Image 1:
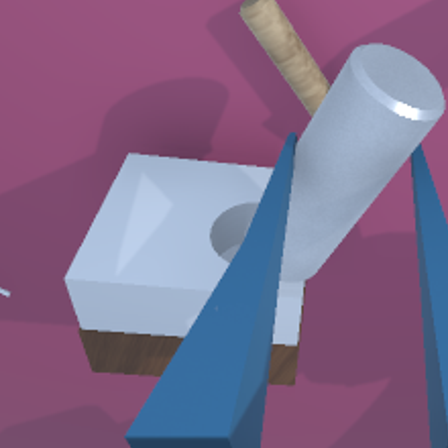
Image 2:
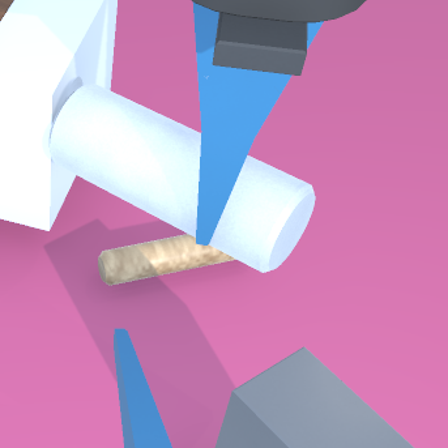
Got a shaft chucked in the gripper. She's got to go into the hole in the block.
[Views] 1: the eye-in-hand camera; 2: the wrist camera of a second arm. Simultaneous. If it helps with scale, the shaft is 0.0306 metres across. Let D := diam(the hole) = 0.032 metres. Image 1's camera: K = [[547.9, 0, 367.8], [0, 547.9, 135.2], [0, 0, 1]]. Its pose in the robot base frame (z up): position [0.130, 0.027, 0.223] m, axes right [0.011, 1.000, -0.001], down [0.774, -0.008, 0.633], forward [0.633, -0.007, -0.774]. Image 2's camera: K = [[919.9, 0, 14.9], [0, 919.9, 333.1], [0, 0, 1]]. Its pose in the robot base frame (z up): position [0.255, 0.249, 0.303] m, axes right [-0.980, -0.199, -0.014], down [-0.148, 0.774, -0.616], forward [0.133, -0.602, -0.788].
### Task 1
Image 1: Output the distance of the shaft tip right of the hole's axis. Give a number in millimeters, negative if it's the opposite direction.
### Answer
+11.1

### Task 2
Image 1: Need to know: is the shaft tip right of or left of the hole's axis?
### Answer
right

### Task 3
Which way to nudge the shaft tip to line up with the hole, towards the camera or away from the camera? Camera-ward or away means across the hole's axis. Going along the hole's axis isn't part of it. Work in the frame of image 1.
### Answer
away

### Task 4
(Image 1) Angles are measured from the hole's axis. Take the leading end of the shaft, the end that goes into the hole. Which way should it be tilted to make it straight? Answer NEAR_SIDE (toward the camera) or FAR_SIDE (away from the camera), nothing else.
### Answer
NEAR_SIDE

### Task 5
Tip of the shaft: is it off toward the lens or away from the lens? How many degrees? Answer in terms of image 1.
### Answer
Away from the lens, 3.6°

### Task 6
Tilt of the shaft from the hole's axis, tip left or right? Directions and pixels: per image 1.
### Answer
left

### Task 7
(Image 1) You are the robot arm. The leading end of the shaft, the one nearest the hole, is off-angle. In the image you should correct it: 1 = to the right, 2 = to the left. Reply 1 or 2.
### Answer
1
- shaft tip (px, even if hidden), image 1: (282,247)
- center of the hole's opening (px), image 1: (253,233)
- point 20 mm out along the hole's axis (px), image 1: (253,196)
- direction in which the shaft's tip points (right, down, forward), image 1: [-0.47, 0.67, 0.58]
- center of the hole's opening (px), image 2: (69,120)
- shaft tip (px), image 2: (72,123)
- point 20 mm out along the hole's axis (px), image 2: (122,132)
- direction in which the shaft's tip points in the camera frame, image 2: [-0.76, -0.49, 0.42]
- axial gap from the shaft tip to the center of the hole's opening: 4.7 mm
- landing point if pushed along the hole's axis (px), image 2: (59,120)
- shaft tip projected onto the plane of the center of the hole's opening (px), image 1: (282,255)
